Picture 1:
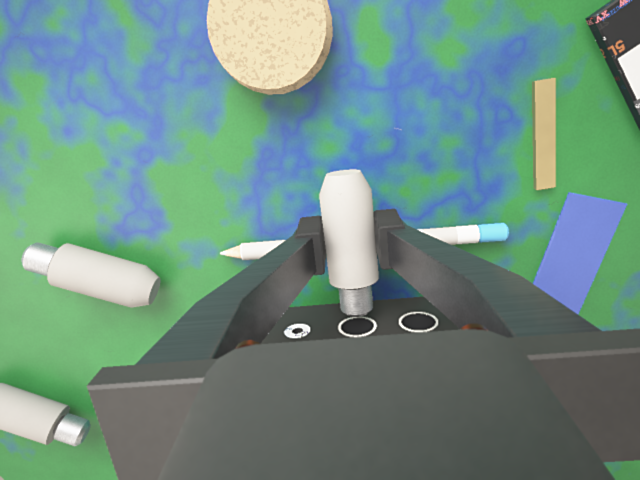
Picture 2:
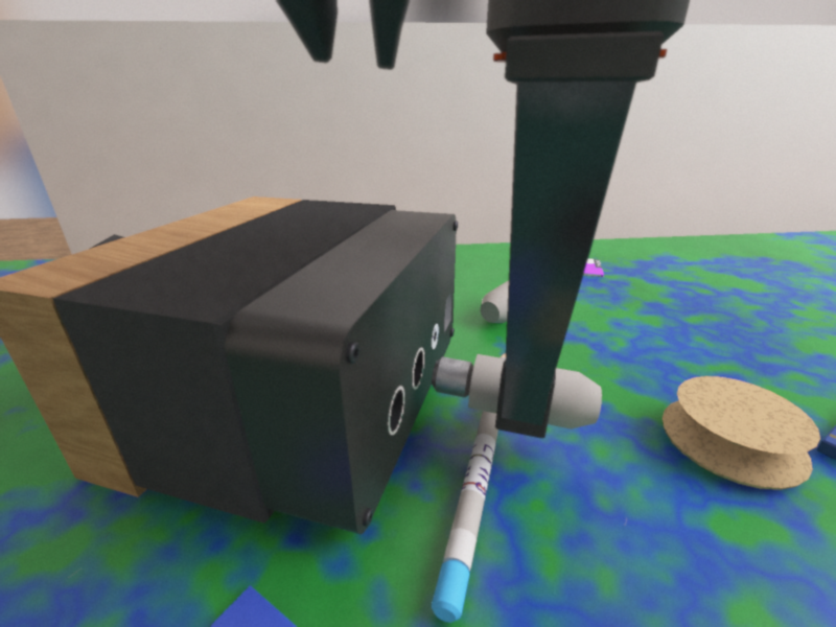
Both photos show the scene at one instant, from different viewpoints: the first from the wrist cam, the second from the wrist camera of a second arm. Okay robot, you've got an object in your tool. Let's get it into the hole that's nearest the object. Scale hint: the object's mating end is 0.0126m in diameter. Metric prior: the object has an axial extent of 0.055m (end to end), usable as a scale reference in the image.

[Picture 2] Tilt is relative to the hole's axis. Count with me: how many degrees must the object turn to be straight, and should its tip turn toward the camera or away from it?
2 degrees, away from the camera.

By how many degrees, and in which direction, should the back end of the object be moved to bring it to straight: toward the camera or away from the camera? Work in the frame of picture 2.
2°, toward the camera

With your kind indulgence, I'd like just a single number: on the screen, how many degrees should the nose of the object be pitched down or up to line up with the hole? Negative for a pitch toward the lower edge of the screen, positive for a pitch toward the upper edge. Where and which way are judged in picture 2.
-2°

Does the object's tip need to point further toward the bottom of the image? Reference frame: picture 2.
Yes
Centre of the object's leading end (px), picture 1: (357, 311)
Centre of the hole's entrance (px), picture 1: (357, 326)
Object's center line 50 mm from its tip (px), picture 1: (344, 186)
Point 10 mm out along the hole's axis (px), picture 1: (355, 303)
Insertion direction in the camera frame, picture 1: [0.11, 0.94, 0.33]
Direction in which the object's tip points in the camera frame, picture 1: [0.12, 0.95, 0.29]
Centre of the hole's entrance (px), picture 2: (418, 368)
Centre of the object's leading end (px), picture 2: (434, 373)
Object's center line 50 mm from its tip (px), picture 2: (581, 401)
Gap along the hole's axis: 6.2 mm
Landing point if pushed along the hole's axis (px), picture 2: (418, 370)
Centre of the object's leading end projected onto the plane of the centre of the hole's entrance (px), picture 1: (358, 325)
